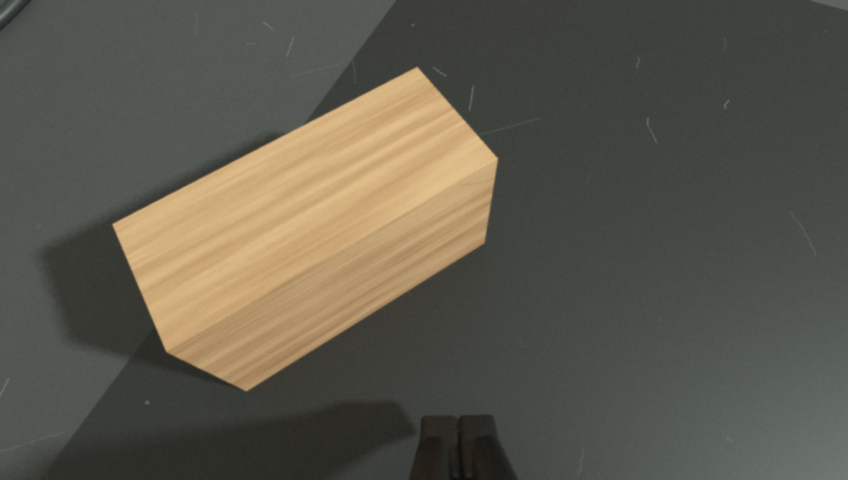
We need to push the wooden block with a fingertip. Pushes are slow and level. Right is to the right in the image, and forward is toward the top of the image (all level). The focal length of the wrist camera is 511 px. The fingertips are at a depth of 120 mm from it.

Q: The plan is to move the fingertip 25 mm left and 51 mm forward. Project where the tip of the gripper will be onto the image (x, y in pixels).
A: [363, 238]

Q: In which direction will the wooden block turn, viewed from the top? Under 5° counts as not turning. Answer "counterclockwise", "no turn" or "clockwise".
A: counterclockwise

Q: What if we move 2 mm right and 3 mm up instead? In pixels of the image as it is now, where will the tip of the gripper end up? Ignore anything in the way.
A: [466, 430]

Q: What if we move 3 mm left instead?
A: [445, 432]
